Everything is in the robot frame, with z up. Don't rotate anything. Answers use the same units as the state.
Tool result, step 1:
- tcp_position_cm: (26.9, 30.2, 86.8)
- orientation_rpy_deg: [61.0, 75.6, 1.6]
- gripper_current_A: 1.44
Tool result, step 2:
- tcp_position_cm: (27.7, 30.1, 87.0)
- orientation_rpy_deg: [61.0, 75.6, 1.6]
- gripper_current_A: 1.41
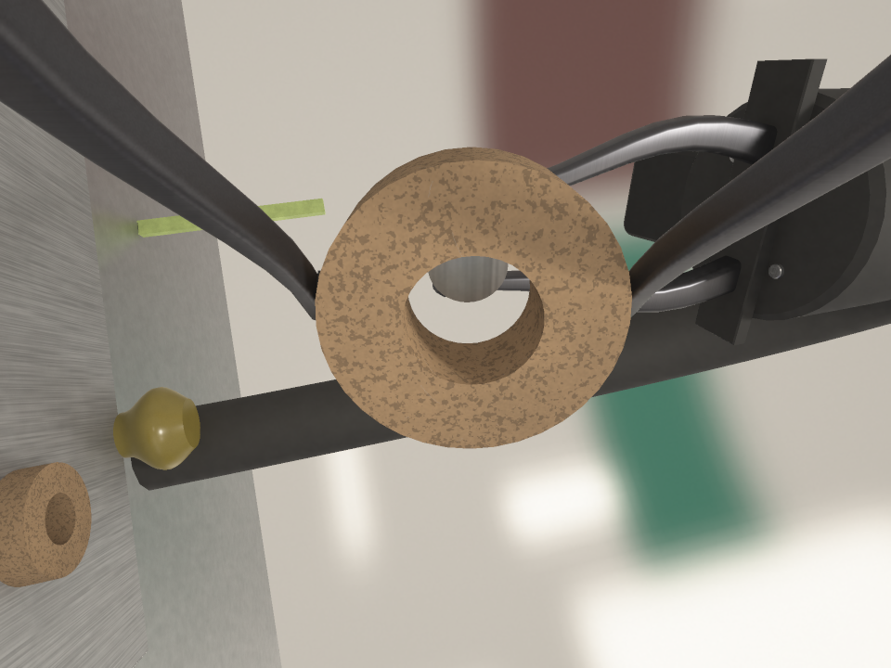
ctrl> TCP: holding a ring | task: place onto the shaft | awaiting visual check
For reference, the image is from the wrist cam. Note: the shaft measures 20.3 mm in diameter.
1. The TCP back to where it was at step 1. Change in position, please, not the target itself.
(-0.8, 0.1, -0.2)
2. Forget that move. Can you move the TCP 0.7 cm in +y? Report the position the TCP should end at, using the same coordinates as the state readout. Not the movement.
(27.7, 30.8, 87.0)
